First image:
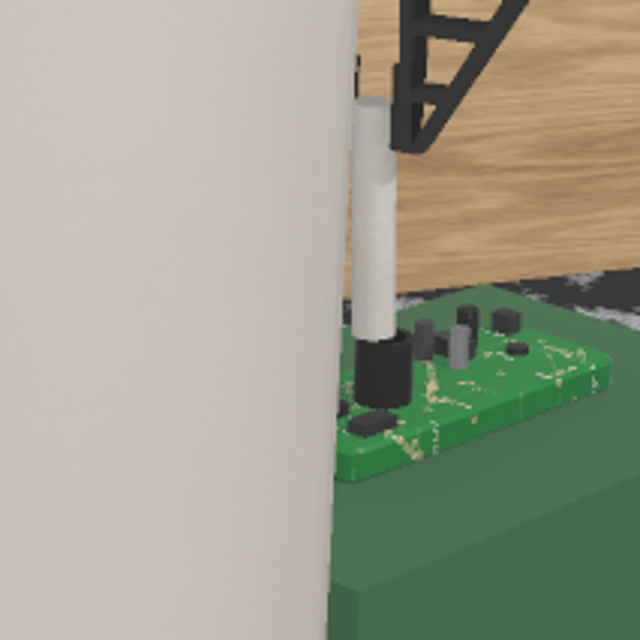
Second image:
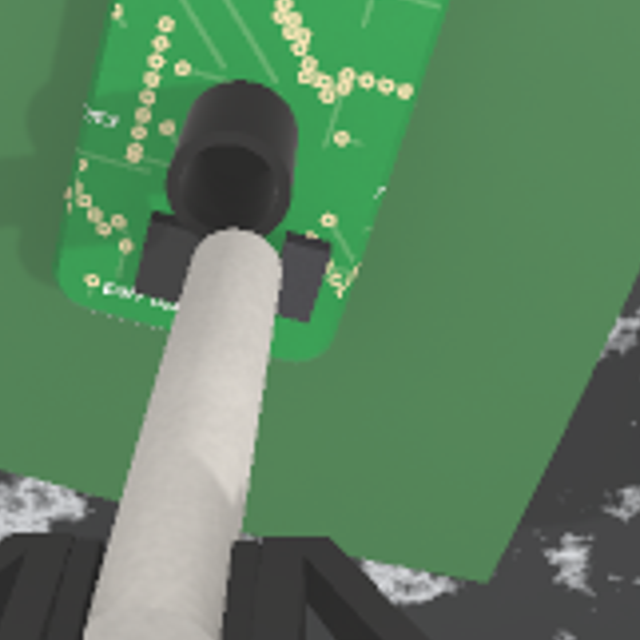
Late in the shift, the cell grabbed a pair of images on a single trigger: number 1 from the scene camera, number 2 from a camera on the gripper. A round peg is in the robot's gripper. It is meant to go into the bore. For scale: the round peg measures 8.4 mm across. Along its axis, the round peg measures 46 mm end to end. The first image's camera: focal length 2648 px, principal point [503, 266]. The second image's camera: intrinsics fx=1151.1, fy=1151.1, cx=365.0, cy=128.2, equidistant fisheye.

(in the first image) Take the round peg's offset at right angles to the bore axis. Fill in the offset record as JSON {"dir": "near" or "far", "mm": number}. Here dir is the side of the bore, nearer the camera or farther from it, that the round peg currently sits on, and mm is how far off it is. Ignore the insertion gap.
{"dir": "near", "mm": 6.5}

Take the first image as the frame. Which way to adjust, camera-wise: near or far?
Far.

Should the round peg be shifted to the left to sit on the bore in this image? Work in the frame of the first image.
No

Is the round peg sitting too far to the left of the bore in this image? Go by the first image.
Yes

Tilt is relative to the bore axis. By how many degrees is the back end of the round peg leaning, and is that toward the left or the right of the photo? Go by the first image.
2°, toward the left.
